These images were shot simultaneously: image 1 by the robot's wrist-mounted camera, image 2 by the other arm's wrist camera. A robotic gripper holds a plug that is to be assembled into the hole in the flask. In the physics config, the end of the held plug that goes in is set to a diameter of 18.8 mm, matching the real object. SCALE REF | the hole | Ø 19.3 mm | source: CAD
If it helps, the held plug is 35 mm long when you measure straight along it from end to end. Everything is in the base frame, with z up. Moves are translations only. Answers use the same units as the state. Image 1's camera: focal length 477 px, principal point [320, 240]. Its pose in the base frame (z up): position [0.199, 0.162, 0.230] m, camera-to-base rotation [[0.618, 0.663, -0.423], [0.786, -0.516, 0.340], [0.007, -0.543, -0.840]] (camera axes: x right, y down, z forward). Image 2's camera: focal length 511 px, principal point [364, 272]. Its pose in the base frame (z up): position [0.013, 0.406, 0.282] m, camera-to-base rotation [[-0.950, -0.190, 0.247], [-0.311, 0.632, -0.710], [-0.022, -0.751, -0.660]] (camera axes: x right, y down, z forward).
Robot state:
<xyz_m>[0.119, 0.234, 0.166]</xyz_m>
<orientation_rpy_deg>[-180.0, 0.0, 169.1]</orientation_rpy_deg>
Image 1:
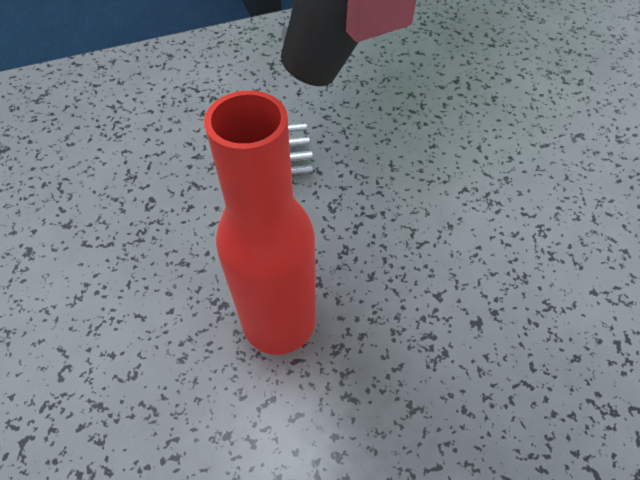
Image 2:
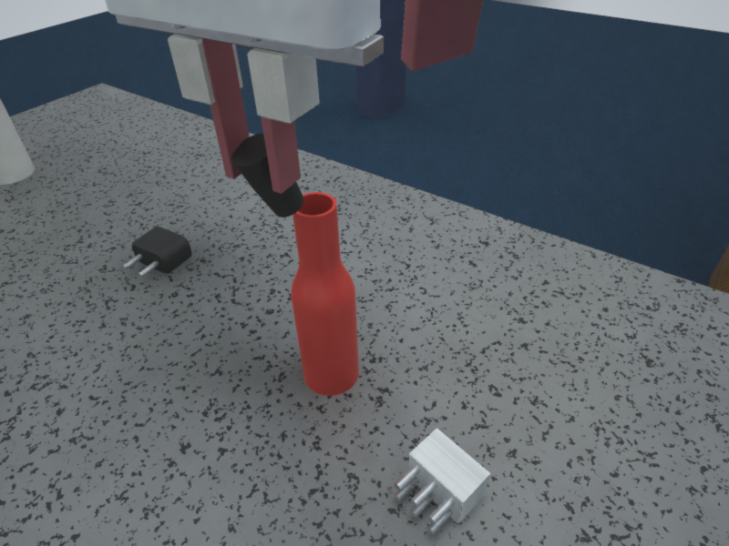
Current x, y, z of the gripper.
[0.119, 0.234, 0.166]
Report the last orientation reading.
[-180.0, 0.0, 169.1]
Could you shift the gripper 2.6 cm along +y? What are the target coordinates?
[0.119, 0.260, 0.166]
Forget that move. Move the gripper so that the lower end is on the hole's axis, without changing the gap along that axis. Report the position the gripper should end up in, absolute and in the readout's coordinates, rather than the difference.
[0.115, 0.215, 0.166]
